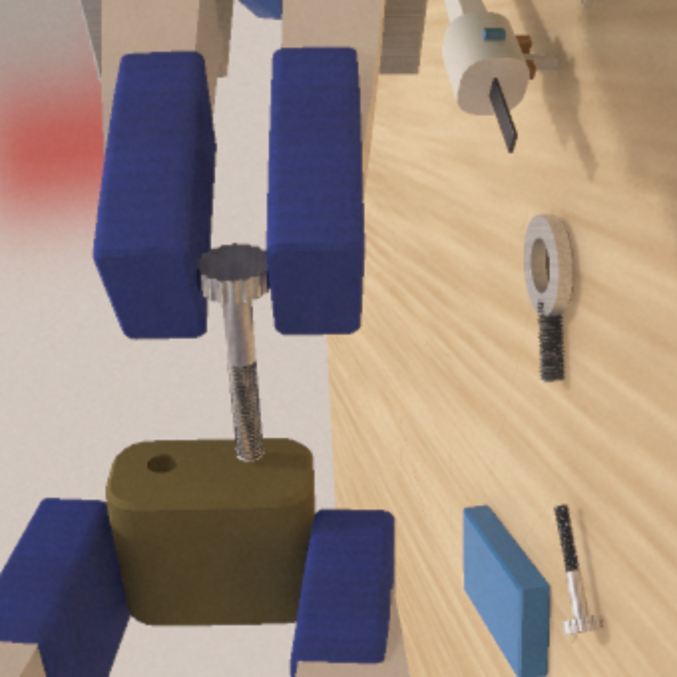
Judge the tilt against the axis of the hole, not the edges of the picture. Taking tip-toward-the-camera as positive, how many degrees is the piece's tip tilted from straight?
-7 degrees

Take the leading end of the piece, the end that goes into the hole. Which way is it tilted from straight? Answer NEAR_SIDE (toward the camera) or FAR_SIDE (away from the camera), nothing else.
FAR_SIDE

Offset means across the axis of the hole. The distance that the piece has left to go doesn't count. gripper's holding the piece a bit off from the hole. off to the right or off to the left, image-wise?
to the right

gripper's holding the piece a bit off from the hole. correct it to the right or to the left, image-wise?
to the left

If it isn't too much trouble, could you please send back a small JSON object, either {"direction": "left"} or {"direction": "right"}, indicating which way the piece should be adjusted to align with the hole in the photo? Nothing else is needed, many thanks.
{"direction": "left"}
